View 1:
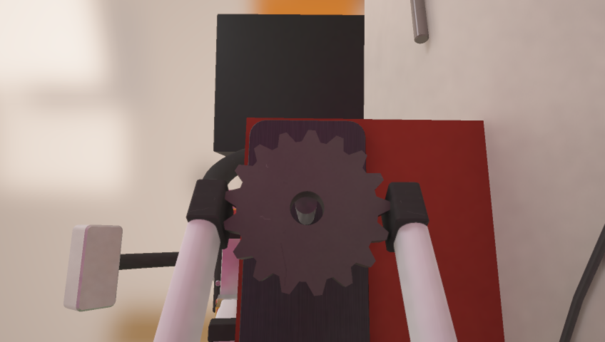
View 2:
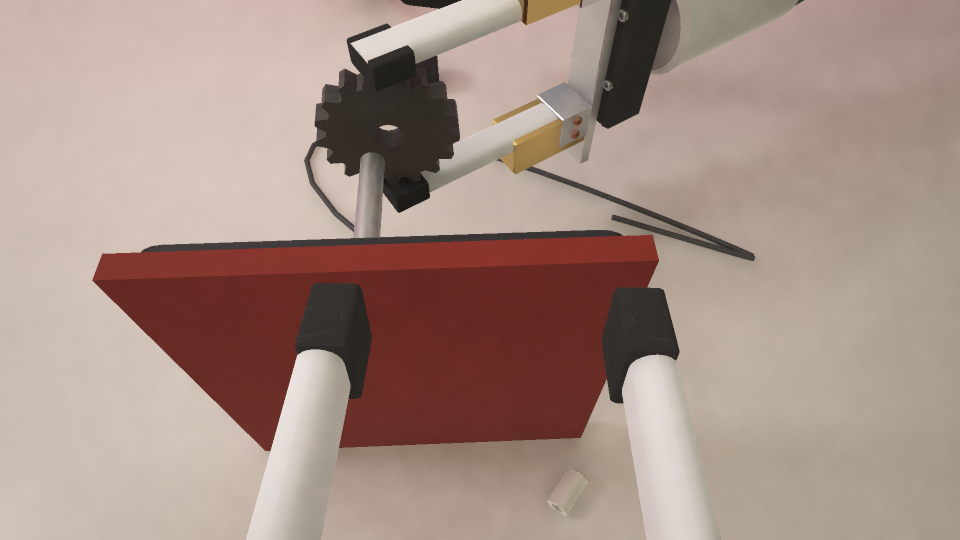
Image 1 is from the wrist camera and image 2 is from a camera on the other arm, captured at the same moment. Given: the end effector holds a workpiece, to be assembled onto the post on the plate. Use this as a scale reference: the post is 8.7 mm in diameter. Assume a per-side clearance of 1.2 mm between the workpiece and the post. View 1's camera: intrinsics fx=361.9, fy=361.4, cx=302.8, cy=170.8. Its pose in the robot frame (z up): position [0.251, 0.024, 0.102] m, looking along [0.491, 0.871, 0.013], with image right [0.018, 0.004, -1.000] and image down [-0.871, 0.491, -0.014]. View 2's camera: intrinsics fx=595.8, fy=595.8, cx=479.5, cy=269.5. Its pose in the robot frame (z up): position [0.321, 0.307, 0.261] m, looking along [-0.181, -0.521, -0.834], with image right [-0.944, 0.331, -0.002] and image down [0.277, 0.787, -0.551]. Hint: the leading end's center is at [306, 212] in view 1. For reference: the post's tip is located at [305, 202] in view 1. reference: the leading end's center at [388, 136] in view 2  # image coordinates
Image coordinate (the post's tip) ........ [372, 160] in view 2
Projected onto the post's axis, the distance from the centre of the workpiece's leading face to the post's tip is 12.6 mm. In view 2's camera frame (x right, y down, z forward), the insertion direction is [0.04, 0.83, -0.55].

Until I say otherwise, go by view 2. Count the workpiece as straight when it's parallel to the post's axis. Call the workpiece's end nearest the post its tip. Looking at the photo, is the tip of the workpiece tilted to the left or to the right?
To the right.
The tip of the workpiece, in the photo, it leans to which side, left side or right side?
right
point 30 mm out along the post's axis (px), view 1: [305, 189]
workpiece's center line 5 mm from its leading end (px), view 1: [306, 210]
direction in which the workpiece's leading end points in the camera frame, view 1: [-0.01, 0.27, 0.96]
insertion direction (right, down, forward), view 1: [0.01, 0.22, 0.98]
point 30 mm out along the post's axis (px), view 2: [377, 104]
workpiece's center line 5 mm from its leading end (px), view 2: [388, 127]
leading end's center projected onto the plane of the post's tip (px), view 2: [387, 161]
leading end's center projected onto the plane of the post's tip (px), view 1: [306, 216]
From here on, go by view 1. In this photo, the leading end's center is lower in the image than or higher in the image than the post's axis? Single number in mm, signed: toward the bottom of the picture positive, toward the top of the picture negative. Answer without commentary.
5.1
